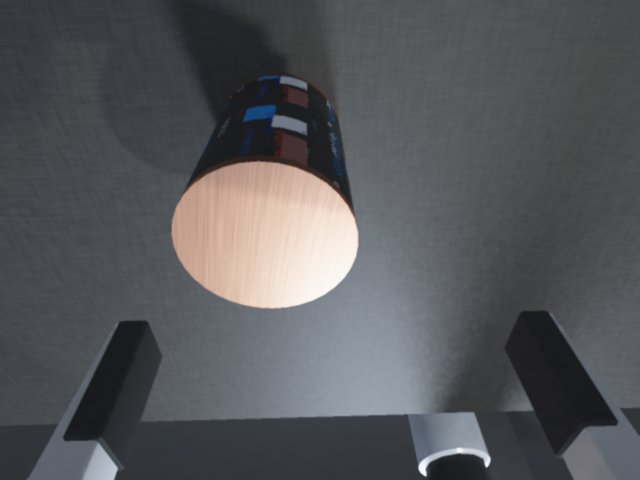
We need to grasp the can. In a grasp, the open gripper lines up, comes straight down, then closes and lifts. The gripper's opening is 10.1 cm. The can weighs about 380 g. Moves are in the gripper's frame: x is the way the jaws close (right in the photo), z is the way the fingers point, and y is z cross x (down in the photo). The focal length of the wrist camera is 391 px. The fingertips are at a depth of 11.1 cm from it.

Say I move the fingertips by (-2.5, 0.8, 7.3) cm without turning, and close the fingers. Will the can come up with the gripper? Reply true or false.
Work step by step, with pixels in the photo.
Open fingertips: (154, 218) and (382, 213)
Their height above the table: 9.0 cm
Way in: clear.
The fingers overlap it by 2.0 cm from their tips.
Width at the pads: 7.3 cm
Once gripped, the pads press on it head-on.
Weight: about 380 g
Center of mass: (275, 178), 0.1 cm horizontally from the middle of where it's gripped
The pads can hold that.
Answer: true

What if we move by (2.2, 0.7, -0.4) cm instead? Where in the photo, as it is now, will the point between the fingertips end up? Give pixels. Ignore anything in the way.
(413, 360)

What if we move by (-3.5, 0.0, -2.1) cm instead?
(194, 407)
